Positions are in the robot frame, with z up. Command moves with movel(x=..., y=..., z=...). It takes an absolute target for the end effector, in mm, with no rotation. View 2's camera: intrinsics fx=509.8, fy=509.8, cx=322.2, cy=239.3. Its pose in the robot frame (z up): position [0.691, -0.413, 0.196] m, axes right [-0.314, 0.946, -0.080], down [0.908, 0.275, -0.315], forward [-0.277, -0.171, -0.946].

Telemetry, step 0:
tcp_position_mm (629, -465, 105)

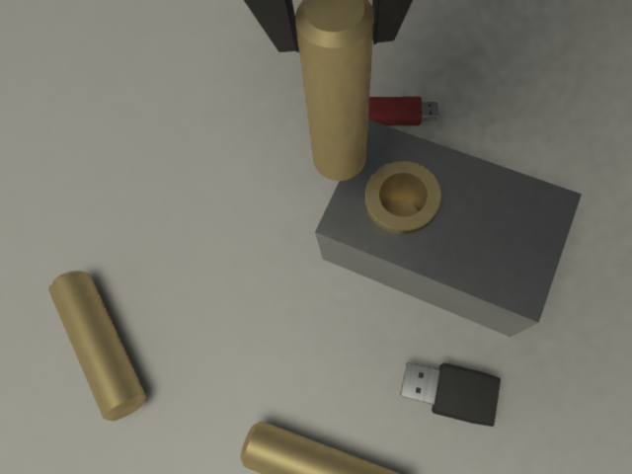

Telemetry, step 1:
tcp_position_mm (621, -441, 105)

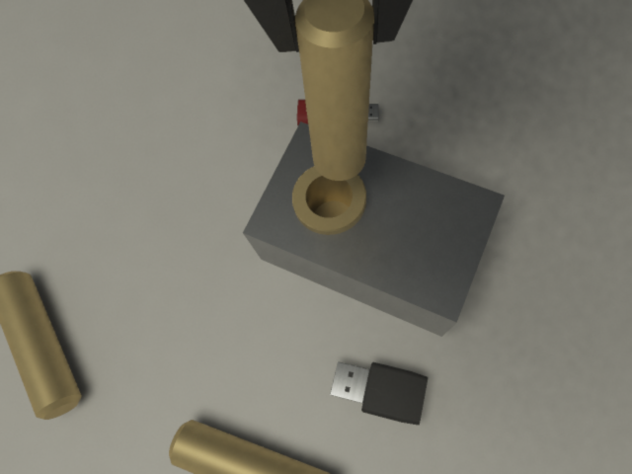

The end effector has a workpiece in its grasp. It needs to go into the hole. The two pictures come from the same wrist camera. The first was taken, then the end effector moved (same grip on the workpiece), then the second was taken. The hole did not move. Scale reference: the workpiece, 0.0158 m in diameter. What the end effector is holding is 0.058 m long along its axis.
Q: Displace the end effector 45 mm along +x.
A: movel(x=666, y=-441, z=105)
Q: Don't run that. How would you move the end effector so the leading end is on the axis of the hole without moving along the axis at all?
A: movel(x=625, y=-445, z=105)
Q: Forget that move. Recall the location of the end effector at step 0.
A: (629, -465, 105)
